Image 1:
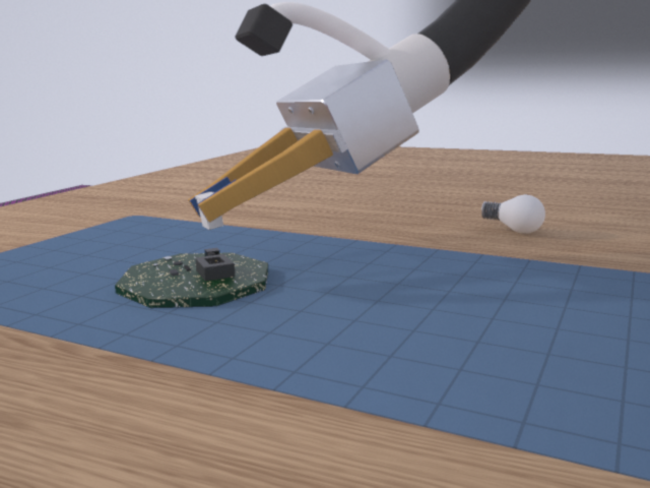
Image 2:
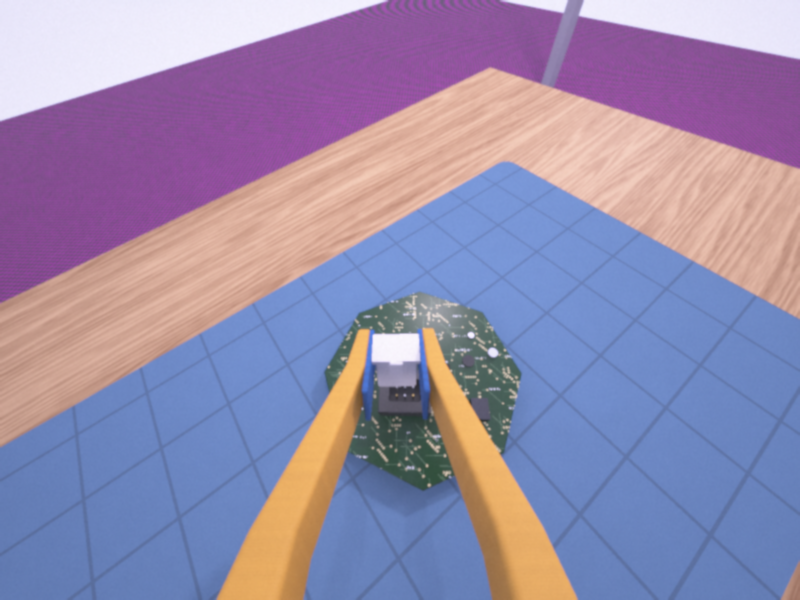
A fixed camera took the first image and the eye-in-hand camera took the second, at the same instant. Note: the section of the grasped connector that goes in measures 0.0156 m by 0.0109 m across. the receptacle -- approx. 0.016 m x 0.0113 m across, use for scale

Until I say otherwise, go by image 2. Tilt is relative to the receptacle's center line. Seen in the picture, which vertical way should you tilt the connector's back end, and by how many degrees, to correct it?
Down, 8°

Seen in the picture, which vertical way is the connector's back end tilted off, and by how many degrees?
Up, 8°

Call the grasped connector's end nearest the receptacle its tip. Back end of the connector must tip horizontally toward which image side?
Left

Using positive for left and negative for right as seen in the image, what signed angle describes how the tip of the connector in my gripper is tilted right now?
2°

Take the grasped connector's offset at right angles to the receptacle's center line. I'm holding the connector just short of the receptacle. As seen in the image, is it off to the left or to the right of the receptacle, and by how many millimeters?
To the left, 2.4 mm
